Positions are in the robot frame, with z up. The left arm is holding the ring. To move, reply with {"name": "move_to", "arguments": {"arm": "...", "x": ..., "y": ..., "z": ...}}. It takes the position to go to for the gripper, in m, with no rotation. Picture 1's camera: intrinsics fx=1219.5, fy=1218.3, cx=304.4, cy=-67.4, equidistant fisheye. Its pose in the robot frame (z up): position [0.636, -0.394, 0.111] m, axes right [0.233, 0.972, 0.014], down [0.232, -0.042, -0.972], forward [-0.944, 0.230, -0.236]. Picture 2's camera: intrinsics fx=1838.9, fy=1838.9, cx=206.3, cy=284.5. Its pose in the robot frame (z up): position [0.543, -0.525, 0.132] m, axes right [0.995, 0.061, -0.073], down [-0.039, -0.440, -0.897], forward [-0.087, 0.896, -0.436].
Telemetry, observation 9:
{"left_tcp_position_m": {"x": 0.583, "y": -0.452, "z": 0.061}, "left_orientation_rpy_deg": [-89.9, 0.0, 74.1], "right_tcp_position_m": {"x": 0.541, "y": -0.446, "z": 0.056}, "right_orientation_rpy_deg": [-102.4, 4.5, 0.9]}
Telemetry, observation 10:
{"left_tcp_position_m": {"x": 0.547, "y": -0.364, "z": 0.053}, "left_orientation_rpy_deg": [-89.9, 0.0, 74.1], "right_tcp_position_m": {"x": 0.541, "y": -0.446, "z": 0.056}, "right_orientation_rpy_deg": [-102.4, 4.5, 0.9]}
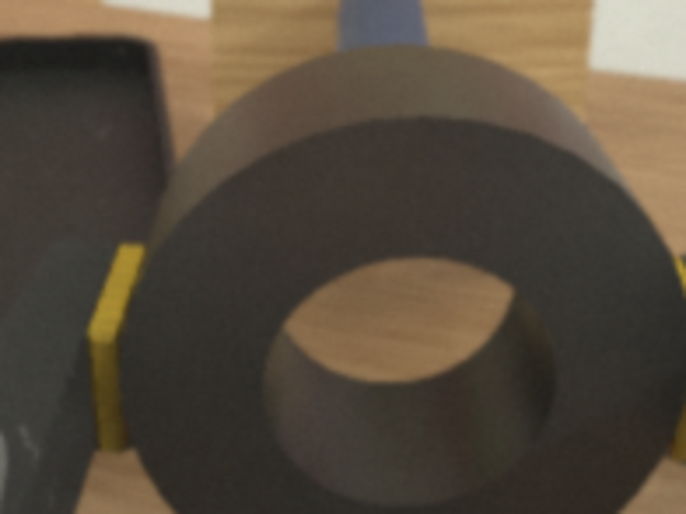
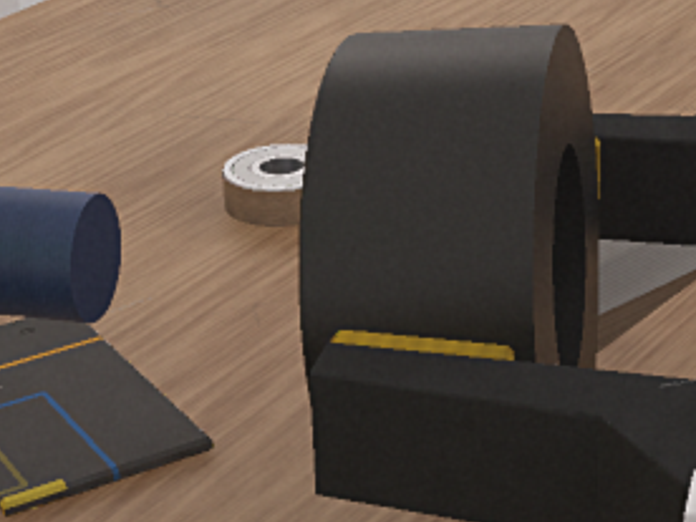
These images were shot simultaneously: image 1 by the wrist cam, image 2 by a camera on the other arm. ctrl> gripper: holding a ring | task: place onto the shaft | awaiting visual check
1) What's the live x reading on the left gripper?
0.547
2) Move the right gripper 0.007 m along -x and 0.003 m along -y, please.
{"name": "move_to", "arguments": {"arm": "right", "x": 0.534, "y": -0.449, "z": 0.056}}
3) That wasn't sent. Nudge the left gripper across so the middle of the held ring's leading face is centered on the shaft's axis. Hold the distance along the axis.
{"name": "move_to", "arguments": {"arm": "left", "x": 0.547, "y": -0.364, "z": 0.051}}
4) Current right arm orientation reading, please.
[-102.4, 4.5, 0.9]
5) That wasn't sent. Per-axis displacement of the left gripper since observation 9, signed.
{"x": -0.036, "y": 0.088, "z": -0.008}
